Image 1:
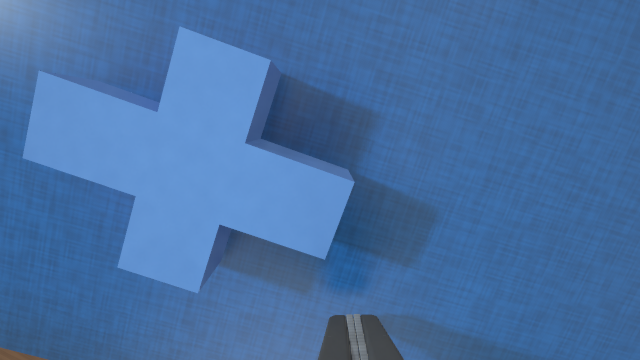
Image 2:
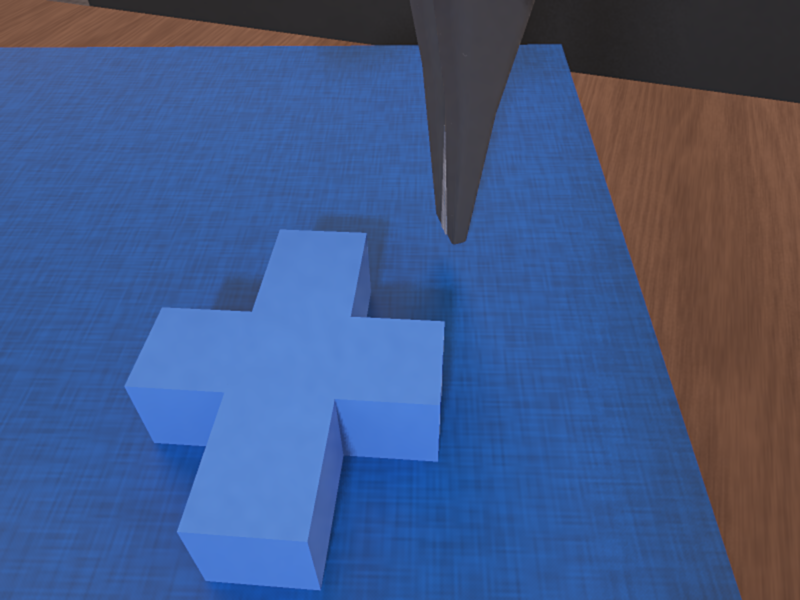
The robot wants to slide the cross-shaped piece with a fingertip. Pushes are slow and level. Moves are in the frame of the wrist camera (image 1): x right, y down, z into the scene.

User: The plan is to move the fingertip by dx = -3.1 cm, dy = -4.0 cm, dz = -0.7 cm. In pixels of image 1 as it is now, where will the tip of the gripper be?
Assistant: (264, 210)

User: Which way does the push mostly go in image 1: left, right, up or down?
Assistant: up

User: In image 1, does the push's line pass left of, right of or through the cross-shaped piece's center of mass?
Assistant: Right of it

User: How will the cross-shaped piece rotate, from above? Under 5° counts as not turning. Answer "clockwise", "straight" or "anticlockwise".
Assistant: anticlockwise
